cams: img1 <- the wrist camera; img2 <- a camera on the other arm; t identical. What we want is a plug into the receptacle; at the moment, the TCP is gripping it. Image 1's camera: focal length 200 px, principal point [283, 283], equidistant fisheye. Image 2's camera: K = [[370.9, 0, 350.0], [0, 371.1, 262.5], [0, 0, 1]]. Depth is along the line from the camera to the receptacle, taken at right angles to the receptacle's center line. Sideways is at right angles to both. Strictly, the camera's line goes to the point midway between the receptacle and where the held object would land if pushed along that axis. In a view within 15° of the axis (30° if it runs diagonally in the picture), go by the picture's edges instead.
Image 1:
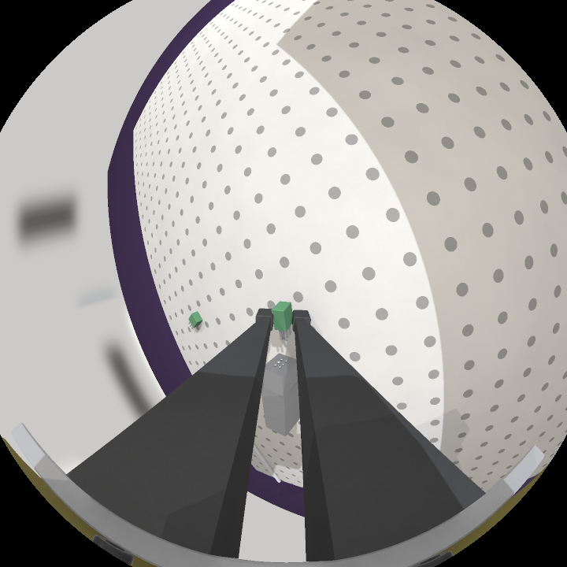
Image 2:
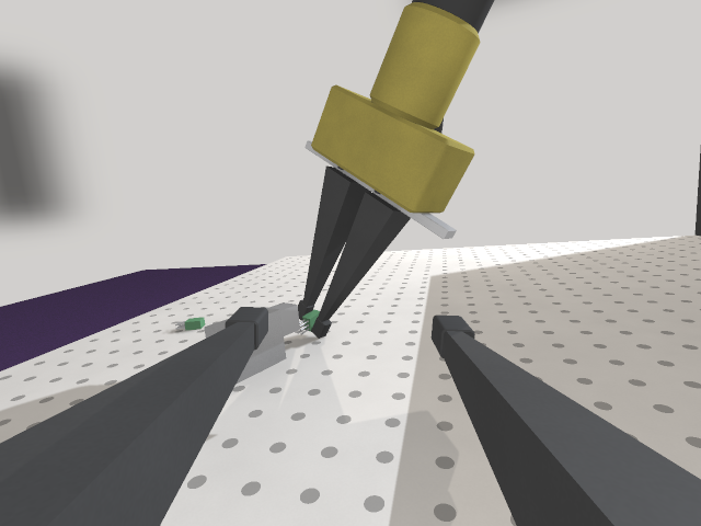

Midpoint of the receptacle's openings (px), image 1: [280, 363]
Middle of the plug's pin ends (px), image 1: [286, 337]
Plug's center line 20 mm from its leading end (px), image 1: [282, 310]
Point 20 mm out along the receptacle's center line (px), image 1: [279, 336]
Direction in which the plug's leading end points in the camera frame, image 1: [0.12, 0.93, 0.35]
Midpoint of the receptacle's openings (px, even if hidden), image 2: [291, 315]
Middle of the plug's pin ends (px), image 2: [299, 329]
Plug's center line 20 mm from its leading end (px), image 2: [315, 318]
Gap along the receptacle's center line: 10.3 mm
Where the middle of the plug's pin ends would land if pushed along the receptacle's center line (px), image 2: [289, 334]
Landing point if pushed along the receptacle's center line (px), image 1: [286, 350]
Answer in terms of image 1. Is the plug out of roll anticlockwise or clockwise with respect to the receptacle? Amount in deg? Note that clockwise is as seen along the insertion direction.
Can't tell exactly from this view: somewhere between 1 degree anticlockwise and 30 degrees anticlockwise. A closer look or another angle would help.
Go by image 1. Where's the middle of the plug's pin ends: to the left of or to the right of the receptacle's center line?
Right
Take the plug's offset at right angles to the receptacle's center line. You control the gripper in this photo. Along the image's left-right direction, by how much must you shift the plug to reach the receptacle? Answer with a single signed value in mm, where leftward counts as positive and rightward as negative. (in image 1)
+3.8 mm
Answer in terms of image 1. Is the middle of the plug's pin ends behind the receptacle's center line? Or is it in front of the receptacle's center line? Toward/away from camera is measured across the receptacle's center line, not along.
Behind
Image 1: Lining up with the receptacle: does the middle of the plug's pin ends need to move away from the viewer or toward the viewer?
Toward
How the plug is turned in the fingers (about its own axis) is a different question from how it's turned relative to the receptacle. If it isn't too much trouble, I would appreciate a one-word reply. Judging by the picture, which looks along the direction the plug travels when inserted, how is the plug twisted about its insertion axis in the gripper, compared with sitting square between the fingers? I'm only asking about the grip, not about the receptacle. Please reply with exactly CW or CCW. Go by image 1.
CW
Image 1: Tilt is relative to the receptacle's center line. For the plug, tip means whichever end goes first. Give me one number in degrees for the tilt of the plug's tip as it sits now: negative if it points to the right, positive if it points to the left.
-6°
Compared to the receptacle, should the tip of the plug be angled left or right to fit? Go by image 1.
Left.
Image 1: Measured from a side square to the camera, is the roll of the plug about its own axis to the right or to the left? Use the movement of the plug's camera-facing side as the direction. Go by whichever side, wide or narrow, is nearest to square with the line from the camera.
Left
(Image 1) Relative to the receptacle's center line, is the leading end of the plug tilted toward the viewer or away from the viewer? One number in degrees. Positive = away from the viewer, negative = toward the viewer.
+6
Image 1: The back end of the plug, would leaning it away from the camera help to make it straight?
Yes
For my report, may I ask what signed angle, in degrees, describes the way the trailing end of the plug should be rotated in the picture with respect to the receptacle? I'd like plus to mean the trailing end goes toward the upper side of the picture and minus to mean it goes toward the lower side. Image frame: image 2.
-8°
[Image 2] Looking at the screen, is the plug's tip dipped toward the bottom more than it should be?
Yes
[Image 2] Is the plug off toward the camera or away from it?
away
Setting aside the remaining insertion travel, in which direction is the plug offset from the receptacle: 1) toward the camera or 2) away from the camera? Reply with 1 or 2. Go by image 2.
2
